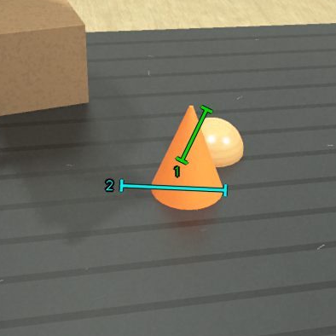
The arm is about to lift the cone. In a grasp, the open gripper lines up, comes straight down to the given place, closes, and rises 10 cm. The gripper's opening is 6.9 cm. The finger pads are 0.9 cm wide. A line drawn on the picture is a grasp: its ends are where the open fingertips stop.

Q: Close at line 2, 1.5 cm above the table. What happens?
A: A finger catches its edge, and pushes it aside.
